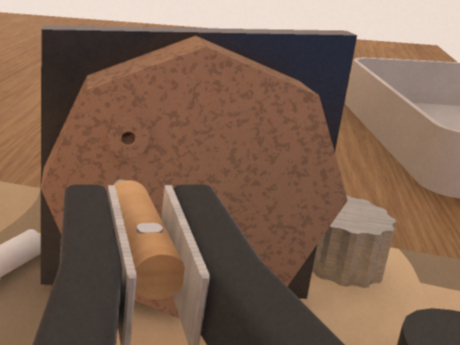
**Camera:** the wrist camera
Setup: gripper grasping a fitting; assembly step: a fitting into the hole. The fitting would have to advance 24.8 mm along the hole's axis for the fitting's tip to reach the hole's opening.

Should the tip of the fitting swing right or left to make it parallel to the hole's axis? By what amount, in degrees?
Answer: Right, 8°
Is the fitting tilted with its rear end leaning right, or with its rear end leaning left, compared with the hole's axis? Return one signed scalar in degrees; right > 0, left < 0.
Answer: 8
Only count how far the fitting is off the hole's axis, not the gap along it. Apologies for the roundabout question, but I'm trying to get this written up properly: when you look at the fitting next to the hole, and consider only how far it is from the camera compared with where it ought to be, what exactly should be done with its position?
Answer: Move it closer to the camera
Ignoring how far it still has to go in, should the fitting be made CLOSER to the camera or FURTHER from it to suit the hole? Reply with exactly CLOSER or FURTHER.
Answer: CLOSER
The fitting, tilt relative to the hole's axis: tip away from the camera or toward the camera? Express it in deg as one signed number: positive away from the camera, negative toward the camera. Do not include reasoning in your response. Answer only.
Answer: -3
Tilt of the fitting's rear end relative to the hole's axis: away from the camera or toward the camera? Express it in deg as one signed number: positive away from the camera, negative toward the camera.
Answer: 3
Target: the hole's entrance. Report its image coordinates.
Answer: (128, 138)
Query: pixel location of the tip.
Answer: (120, 185)
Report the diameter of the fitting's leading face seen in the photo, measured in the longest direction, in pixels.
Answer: 15 px
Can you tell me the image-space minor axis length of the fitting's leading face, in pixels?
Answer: 13 px
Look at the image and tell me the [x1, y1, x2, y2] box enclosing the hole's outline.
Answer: [121, 132, 135, 145]
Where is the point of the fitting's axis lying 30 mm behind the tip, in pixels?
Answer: (150, 256)
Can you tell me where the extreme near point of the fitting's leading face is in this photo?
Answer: (119, 179)
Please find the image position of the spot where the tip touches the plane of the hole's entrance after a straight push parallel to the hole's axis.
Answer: (115, 147)
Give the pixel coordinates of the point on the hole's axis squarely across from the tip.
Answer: (135, 175)
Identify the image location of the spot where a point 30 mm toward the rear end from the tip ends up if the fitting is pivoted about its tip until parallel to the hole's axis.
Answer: (129, 253)
